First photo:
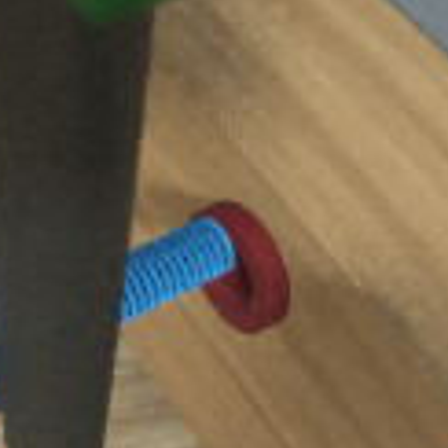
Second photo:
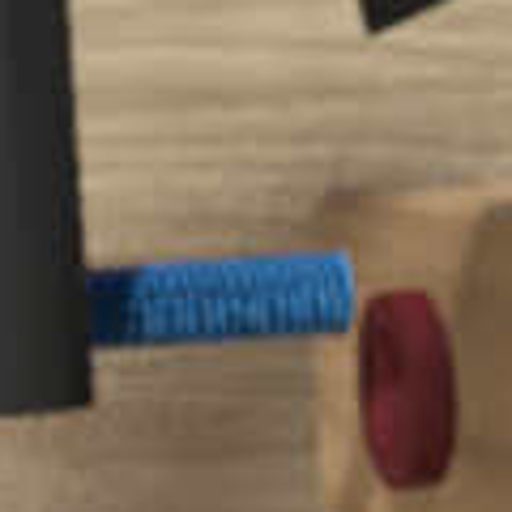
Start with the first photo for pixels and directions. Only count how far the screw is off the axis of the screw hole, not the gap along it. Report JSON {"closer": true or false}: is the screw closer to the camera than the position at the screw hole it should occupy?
{"closer": true}
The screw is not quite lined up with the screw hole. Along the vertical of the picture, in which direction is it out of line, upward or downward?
Upward
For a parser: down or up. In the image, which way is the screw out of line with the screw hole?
up
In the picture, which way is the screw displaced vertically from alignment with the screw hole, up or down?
Up
